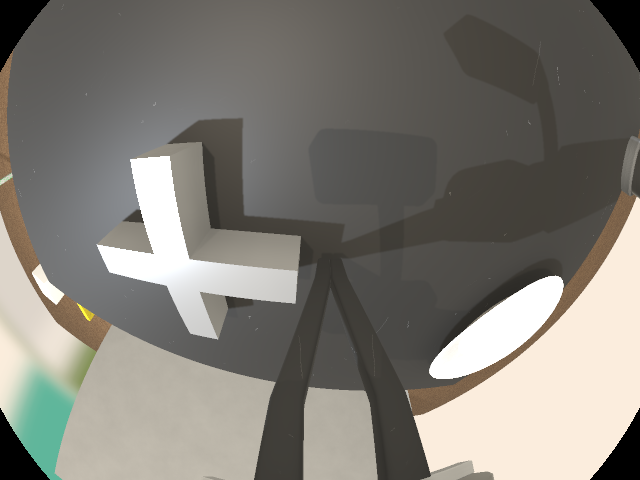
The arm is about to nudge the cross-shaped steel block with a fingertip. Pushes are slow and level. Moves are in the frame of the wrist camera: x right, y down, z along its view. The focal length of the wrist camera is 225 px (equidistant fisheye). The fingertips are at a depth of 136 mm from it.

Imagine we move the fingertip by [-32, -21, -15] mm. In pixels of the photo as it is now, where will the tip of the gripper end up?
[272, 228]

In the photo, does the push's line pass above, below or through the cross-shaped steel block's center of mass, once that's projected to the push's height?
Above it

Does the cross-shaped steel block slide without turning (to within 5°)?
No
